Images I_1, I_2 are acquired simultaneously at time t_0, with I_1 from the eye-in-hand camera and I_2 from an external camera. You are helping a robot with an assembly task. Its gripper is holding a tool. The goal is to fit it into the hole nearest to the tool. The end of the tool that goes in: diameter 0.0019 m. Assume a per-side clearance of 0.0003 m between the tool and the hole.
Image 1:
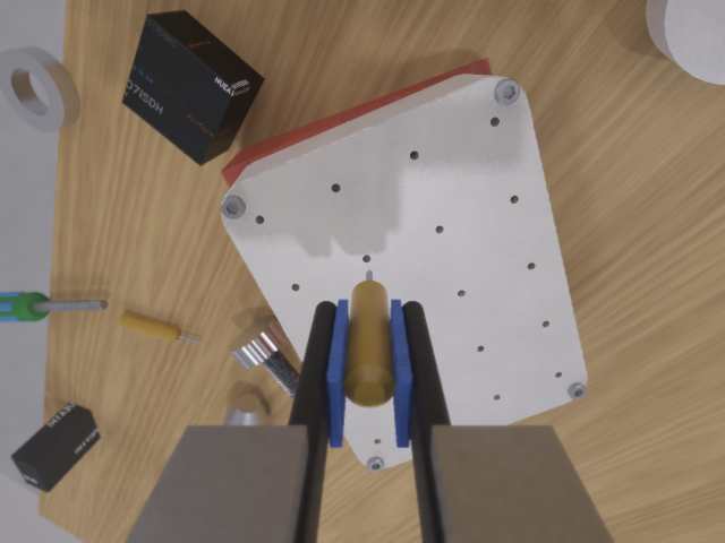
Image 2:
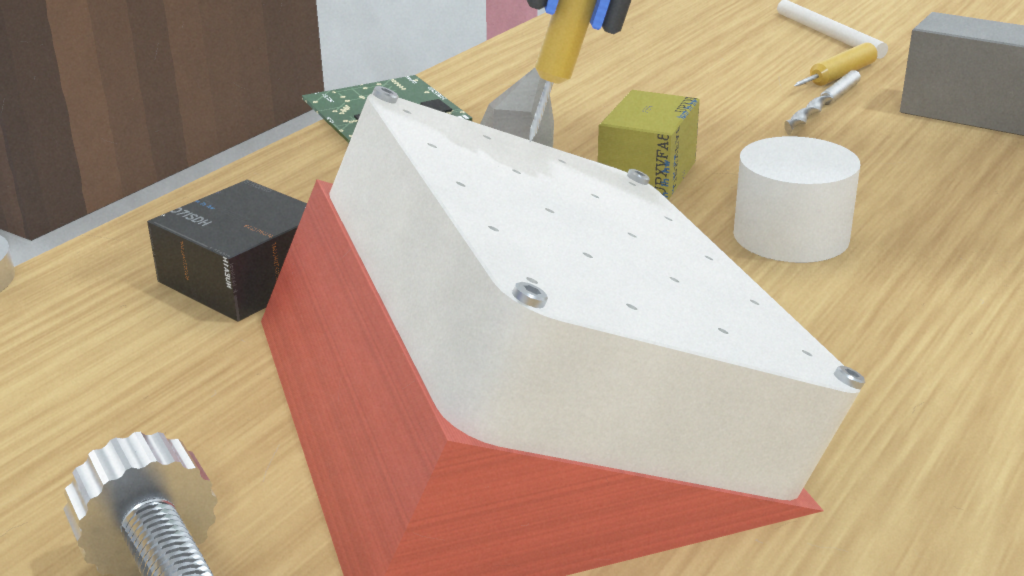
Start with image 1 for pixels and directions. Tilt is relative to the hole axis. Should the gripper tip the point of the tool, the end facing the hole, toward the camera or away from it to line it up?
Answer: Toward the camera

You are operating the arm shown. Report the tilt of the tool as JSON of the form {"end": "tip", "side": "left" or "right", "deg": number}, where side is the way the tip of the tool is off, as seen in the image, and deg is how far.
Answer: {"end": "tip", "side": "right", "deg": 5.0}
